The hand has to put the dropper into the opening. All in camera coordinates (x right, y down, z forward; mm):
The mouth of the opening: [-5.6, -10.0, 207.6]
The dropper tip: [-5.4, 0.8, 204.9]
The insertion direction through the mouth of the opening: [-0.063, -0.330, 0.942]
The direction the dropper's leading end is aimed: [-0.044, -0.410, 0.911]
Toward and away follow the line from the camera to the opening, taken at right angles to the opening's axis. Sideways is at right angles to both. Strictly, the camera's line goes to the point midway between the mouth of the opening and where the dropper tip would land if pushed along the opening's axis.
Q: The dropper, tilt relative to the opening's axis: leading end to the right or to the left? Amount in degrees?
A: right, 2 deg
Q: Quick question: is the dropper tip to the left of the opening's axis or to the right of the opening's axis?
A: left
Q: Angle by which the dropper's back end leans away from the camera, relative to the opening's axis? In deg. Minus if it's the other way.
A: 5
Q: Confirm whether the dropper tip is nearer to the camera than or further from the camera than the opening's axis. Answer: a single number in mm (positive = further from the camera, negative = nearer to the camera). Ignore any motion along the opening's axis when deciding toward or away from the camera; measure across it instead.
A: 9
